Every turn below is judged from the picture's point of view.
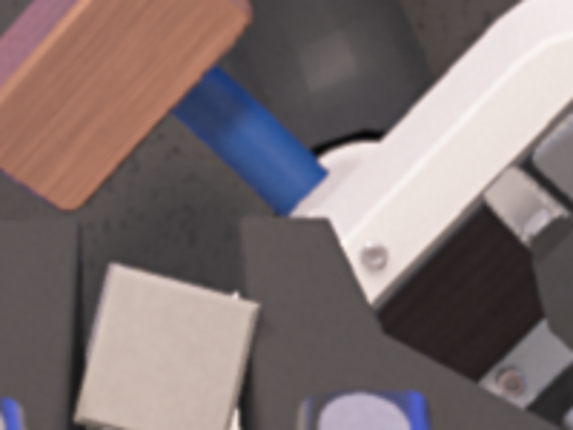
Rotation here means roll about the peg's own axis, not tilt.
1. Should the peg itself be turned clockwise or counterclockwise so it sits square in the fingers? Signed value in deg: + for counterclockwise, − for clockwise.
15
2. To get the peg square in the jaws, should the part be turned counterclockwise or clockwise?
counterclockwise
